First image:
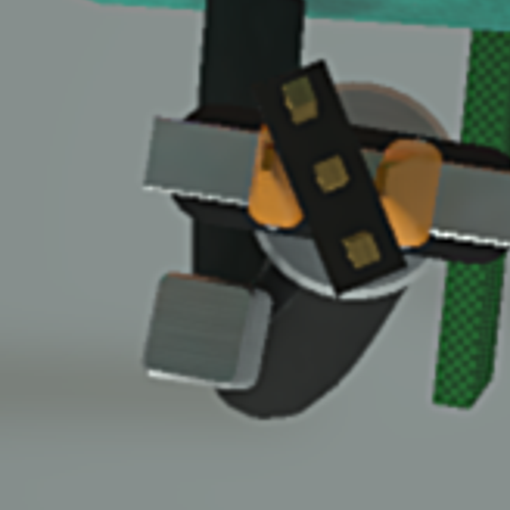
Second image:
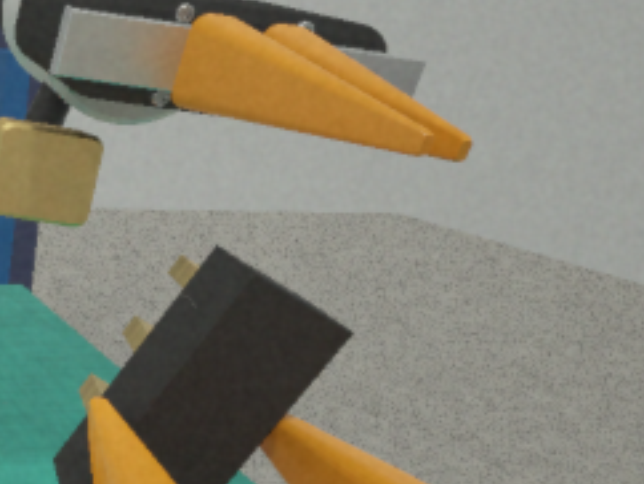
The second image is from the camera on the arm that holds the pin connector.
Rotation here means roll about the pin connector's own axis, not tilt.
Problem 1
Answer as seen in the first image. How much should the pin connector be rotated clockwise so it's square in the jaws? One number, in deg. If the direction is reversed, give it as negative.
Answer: 31
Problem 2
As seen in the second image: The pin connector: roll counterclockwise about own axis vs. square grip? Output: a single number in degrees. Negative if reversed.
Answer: -31
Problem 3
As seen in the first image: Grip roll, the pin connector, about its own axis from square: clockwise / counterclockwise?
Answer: counterclockwise
